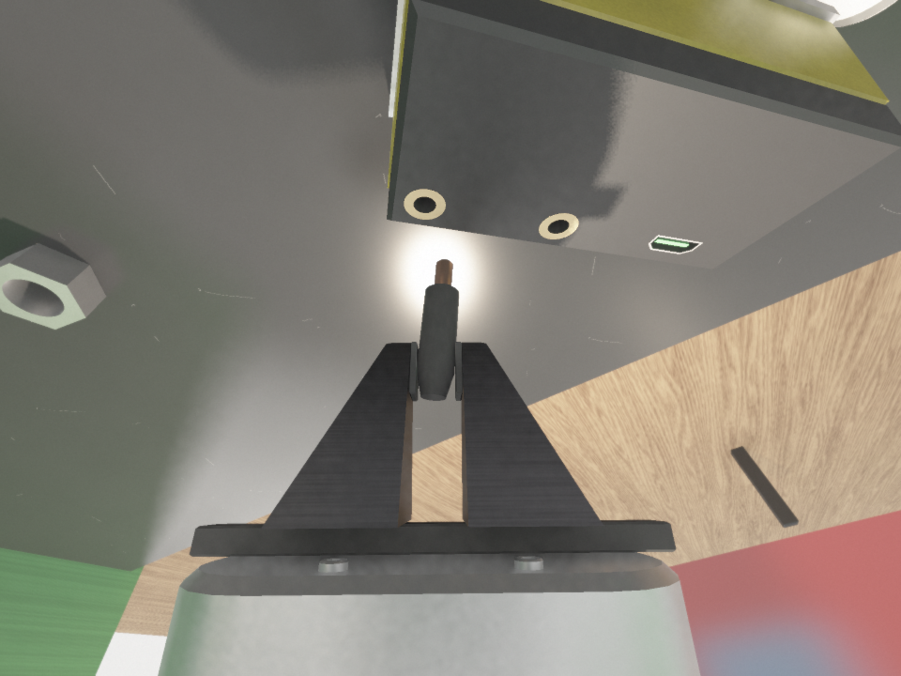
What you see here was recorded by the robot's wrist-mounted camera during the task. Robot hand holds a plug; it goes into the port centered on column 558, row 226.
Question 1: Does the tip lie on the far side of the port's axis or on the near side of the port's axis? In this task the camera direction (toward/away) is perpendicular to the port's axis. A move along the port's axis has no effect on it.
far side
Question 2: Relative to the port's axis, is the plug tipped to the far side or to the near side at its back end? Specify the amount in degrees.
0.8° to the near side
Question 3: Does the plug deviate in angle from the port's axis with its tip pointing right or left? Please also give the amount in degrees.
4.1° right
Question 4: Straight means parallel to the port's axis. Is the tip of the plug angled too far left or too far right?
Too far right
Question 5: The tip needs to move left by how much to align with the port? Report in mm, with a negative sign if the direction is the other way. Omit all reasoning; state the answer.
-34
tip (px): (444, 262)
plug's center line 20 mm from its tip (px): (439, 319)
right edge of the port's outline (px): (569, 225)
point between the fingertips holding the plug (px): (436, 347)
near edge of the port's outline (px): (559, 219)
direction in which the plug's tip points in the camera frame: [0.06, -0.91, 0.40]
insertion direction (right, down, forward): [-0.01, -0.92, 0.40]
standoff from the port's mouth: 2 mm
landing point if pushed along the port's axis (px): (444, 257)
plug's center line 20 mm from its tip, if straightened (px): (444, 319)
